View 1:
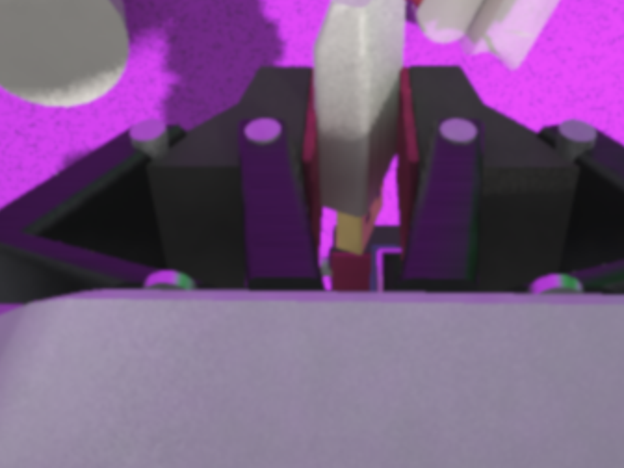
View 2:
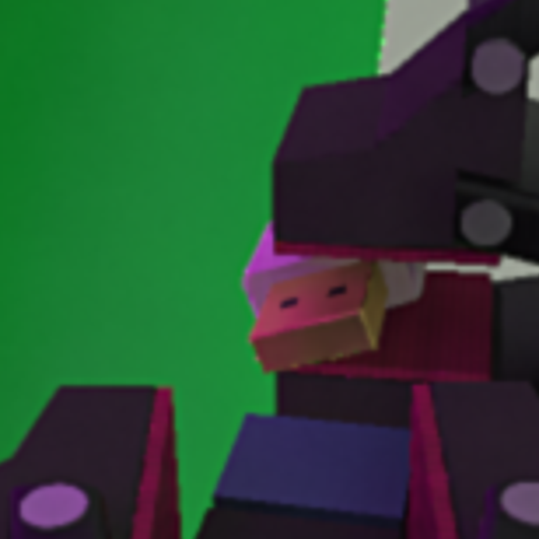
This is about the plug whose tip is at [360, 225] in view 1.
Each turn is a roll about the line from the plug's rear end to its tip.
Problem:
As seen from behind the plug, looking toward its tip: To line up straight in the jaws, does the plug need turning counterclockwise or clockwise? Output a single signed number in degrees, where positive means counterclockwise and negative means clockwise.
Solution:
20
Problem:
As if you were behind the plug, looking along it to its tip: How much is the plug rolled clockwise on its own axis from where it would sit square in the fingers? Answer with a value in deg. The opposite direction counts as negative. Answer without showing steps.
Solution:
20
